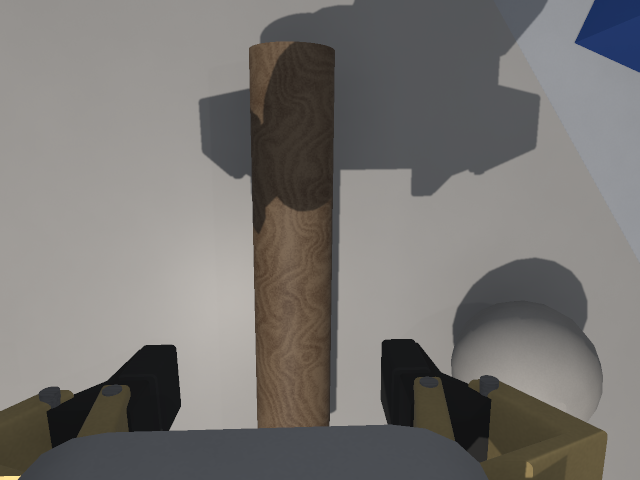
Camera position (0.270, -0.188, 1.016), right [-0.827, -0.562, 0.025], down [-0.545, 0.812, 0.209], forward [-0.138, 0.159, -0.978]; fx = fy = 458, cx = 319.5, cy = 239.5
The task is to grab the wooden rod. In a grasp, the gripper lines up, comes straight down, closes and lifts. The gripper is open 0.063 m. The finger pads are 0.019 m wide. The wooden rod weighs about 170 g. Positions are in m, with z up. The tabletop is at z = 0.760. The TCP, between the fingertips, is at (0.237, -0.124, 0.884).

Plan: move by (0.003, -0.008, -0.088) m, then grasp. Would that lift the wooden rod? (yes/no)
no
